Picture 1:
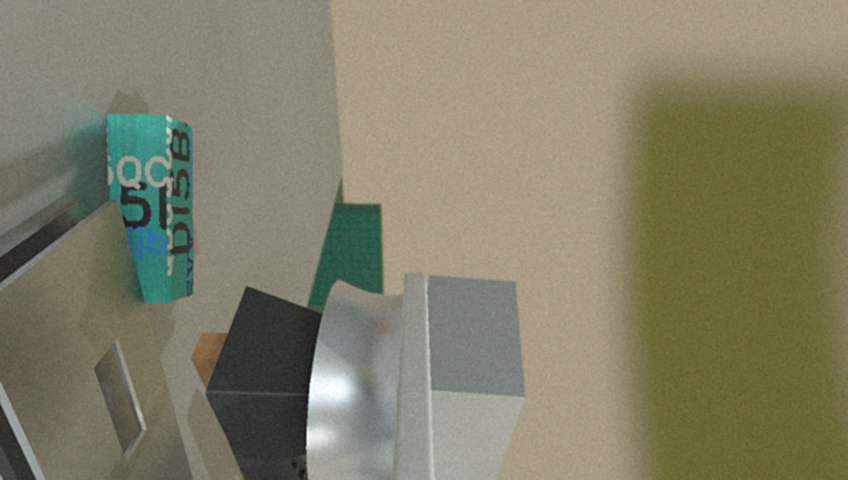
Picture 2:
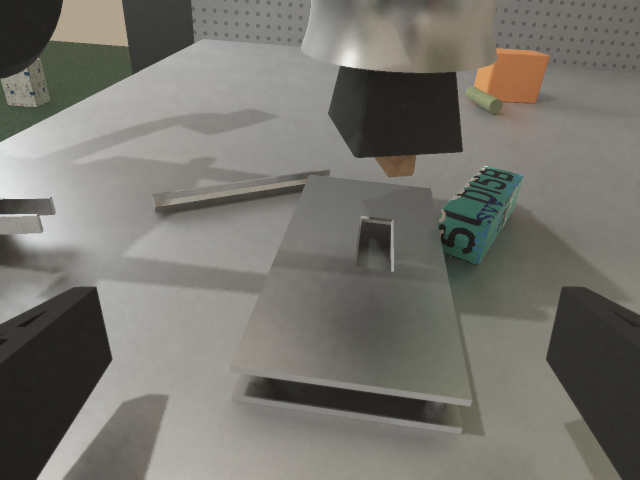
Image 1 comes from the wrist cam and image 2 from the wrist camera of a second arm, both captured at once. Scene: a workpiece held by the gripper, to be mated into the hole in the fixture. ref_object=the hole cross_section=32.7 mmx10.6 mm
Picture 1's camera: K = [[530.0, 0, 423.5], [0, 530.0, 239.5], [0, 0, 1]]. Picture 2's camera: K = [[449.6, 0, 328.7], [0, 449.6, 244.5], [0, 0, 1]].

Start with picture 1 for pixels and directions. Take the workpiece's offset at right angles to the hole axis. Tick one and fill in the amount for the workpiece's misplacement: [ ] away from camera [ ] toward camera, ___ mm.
Toward camera, 6.5 mm

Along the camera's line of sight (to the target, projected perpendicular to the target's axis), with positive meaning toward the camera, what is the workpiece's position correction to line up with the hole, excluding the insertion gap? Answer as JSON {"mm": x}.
{"mm": -6.5}

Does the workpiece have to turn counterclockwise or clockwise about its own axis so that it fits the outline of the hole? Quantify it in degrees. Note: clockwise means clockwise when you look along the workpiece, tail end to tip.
clockwise, 17°

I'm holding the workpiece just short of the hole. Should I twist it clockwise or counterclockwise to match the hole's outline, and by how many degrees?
Clockwise, 17 degrees.

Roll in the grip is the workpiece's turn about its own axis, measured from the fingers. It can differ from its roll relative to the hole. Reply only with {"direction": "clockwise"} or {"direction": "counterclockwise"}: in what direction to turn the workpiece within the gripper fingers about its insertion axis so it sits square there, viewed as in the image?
{"direction": "clockwise"}

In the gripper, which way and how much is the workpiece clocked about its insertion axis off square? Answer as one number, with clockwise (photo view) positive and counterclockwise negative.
-17°

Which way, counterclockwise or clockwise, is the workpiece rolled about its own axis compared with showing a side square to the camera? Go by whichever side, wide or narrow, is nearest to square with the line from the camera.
clockwise

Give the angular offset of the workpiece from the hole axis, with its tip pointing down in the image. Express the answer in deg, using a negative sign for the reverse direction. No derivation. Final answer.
-4
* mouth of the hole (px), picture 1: (122, 401)
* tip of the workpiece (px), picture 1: (210, 376)
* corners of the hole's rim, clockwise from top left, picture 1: (117, 341), (145, 429), (127, 459), (95, 368)
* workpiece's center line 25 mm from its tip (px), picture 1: (304, 383)
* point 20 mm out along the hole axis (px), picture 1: (196, 402)
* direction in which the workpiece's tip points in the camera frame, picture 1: [-1.00, -0.07, 0.01]
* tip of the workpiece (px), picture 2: (386, 158)
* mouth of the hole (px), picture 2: (375, 240)
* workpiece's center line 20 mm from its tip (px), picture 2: (392, 94)
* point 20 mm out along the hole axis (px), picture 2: (383, 185)
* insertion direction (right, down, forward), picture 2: [-0.07, 0.86, 0.51]
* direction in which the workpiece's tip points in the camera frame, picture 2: [-0.02, 0.84, 0.54]
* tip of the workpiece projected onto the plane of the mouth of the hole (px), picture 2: (376, 227)
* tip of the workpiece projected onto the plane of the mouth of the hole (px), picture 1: (113, 375)
